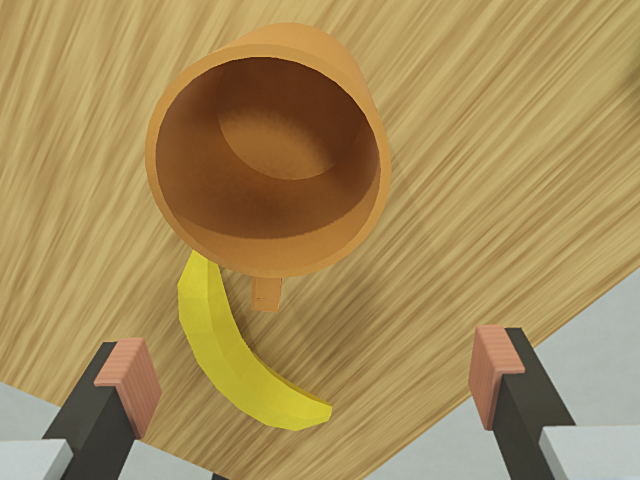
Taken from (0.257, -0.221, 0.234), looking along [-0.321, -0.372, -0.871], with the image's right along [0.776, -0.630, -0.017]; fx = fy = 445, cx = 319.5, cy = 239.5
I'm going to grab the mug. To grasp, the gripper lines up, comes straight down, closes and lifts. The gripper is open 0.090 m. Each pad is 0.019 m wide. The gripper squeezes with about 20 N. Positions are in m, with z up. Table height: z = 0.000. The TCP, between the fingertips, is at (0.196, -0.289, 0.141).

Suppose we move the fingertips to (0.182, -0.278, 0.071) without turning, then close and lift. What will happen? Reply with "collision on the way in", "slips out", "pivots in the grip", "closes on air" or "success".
success

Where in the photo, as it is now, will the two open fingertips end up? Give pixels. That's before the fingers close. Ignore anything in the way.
(170, 244) and (381, 234)

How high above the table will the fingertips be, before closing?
0.071 m
